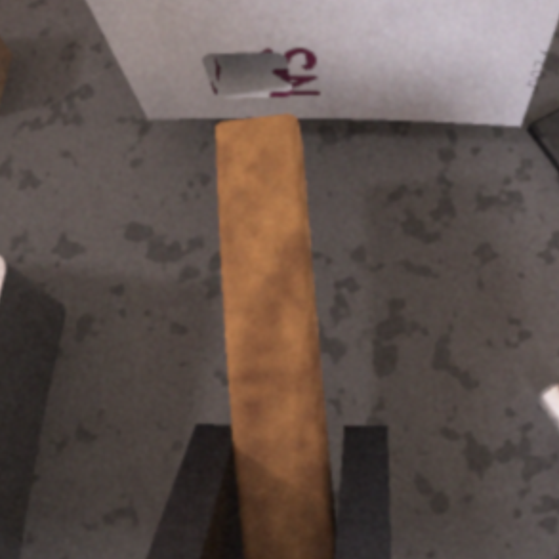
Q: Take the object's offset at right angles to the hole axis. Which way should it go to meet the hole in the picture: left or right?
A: Left
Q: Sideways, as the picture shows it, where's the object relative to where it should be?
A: Too far right
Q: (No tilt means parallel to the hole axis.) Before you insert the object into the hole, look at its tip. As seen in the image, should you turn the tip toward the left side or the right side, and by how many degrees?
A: The right side, 8 degrees
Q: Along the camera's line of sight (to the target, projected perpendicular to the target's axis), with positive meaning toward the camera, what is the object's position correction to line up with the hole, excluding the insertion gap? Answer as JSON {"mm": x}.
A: {"mm": -1.5}
